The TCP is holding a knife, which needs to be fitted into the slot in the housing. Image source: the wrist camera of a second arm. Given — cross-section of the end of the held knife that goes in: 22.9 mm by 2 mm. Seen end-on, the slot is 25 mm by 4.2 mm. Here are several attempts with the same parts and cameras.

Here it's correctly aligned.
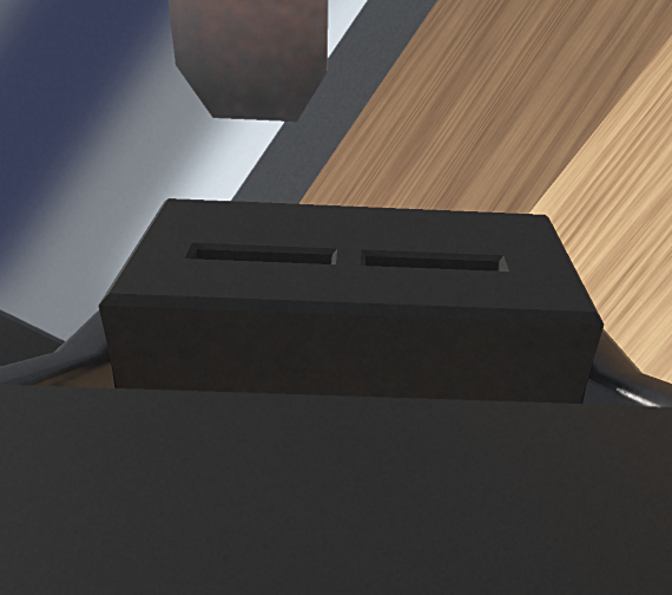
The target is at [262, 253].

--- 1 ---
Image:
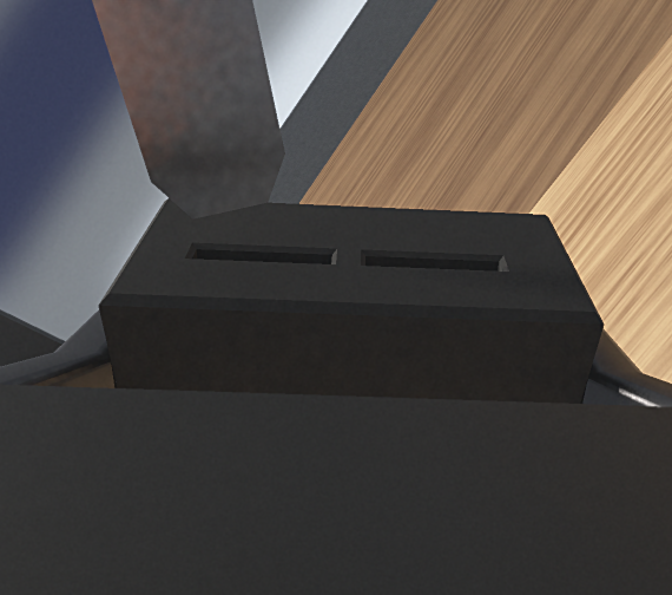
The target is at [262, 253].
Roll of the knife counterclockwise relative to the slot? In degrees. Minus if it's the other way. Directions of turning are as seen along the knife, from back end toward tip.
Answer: 15
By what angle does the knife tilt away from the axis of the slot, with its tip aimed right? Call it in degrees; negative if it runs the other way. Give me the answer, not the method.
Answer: 10
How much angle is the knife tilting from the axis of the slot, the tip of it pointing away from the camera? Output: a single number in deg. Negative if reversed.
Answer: -7
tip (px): [230, 209]

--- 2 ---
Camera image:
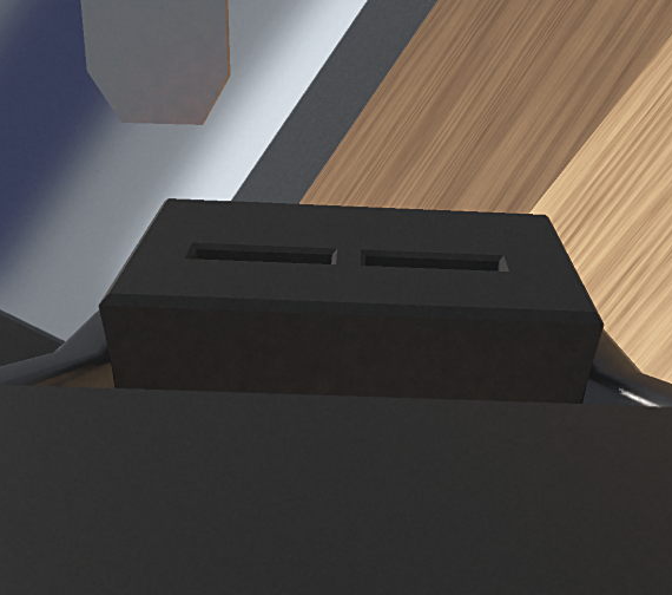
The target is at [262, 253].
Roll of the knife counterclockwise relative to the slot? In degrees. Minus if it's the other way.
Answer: -2
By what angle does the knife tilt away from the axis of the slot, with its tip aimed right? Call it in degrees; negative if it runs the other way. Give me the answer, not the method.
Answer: -3
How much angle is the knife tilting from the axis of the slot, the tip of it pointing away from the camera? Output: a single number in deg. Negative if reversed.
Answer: -18
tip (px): [162, 123]

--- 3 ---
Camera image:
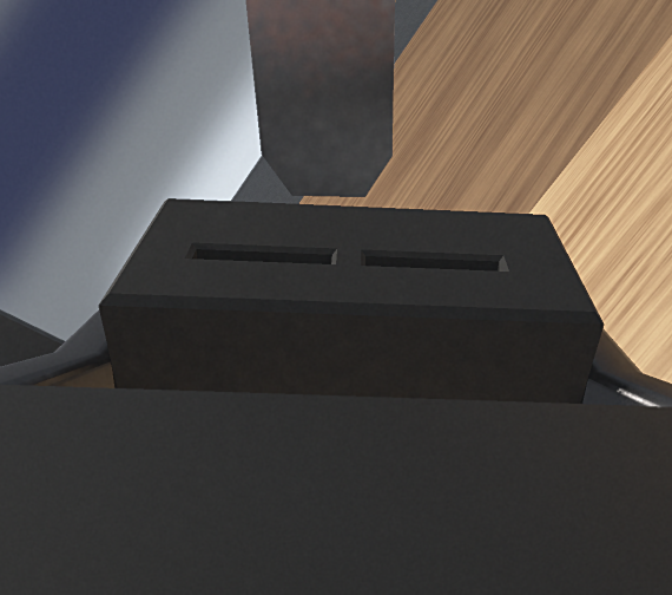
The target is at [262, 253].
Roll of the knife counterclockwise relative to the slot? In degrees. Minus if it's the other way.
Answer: -3
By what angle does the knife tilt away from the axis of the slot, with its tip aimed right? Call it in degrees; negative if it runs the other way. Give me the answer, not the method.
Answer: 3
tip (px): [328, 195]

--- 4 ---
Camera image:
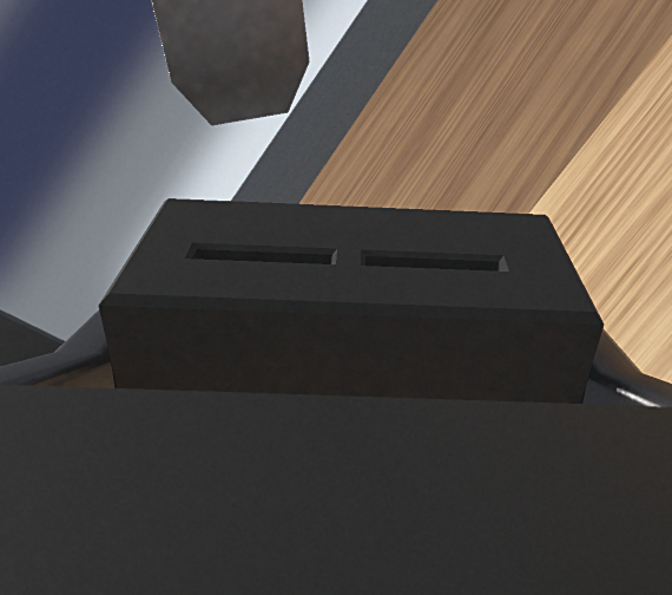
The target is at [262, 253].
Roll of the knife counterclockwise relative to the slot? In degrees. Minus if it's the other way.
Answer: 19
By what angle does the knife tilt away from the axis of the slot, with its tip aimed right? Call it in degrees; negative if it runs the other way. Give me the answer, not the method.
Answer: 7
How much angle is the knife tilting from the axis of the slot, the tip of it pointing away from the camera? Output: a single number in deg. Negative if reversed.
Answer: -1
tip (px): [249, 118]
